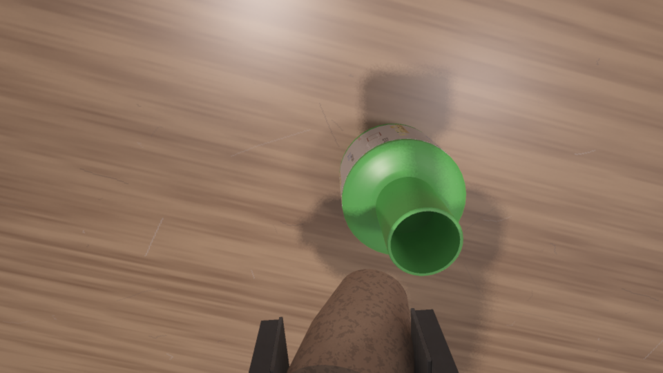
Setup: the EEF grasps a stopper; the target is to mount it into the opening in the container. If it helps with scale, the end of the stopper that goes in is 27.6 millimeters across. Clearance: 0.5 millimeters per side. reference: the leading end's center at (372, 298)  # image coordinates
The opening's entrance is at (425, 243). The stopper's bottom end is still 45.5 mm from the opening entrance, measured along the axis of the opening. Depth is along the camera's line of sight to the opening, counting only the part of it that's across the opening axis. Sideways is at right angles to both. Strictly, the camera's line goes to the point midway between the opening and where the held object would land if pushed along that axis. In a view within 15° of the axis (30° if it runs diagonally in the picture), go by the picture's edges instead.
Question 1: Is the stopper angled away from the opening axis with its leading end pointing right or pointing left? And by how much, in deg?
16° right

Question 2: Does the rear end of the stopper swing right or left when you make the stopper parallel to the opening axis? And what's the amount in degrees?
16° right

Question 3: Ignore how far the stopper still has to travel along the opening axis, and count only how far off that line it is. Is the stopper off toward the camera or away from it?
toward

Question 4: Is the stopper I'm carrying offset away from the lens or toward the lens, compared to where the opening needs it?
It's offset toward the lens.

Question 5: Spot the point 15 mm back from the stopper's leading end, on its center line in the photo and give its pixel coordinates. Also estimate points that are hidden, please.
(363, 335)

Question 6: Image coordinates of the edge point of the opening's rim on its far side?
(434, 271)

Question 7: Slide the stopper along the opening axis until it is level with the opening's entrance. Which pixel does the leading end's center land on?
(360, 231)
